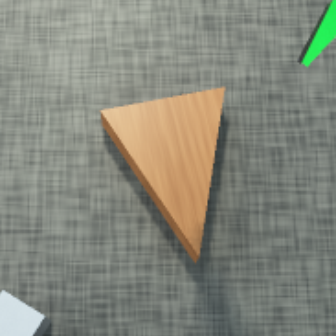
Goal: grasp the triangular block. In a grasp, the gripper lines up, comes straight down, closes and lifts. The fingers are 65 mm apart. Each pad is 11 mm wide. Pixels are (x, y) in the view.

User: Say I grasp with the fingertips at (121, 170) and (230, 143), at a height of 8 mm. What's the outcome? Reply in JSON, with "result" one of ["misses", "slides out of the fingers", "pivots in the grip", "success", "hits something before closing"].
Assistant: {"result": "success"}
